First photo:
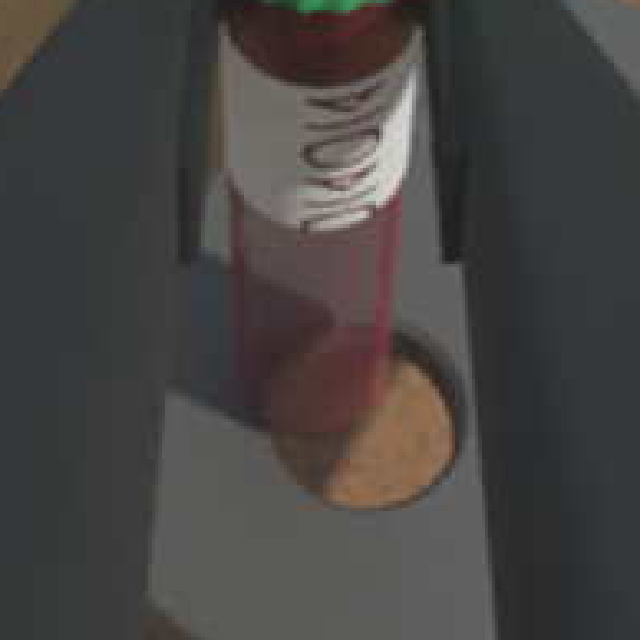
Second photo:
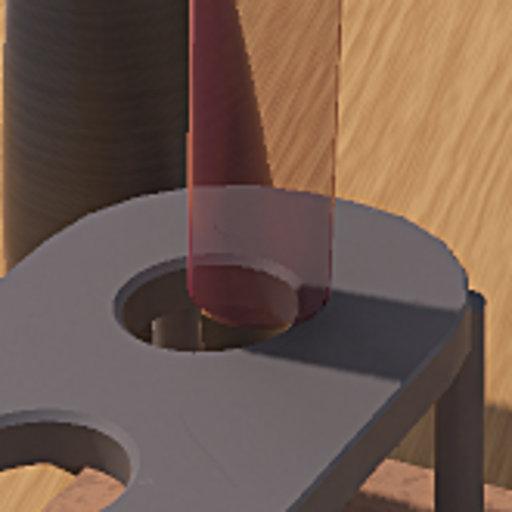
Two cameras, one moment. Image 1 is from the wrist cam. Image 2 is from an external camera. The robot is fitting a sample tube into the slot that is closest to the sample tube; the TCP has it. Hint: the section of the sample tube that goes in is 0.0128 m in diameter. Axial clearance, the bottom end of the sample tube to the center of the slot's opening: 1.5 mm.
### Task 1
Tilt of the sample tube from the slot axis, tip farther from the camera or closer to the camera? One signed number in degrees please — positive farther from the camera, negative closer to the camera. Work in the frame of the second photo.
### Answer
-2

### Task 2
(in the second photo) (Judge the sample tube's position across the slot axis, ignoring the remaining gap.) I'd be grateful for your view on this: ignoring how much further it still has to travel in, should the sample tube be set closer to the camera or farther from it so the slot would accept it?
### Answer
farther

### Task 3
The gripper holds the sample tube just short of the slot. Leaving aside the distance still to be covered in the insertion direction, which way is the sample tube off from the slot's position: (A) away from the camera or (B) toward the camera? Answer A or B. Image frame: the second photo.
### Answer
B

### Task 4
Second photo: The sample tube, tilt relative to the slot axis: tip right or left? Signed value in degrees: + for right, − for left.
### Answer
-4
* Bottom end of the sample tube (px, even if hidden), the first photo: [311, 367]
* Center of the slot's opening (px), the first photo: [363, 407]
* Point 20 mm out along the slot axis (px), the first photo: [390, 289]
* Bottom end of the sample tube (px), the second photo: [259, 299]
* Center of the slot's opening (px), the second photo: [210, 301]
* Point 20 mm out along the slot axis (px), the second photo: [195, 97]
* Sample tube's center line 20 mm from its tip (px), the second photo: [264, 88]
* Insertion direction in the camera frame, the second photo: [0.04, 0.76, 0.65]
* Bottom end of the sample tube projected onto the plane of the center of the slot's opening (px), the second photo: [260, 314]
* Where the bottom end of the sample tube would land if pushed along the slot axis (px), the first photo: [309, 375]

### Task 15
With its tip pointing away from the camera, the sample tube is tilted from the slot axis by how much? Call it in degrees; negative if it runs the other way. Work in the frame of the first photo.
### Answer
3
